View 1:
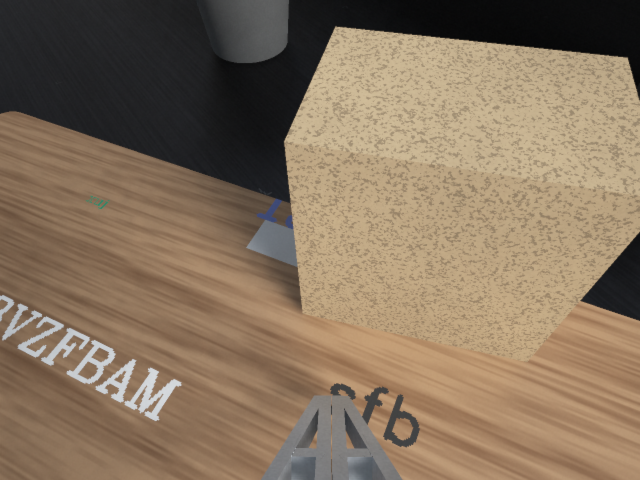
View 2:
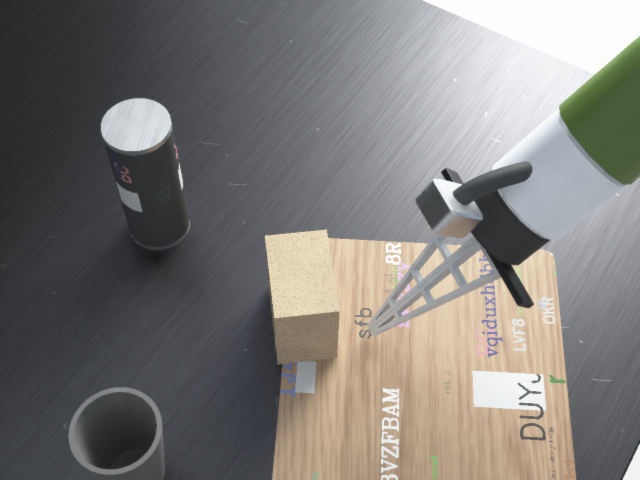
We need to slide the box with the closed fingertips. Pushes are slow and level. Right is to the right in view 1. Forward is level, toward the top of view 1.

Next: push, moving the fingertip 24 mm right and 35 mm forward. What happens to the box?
It slides along with almost no turn.
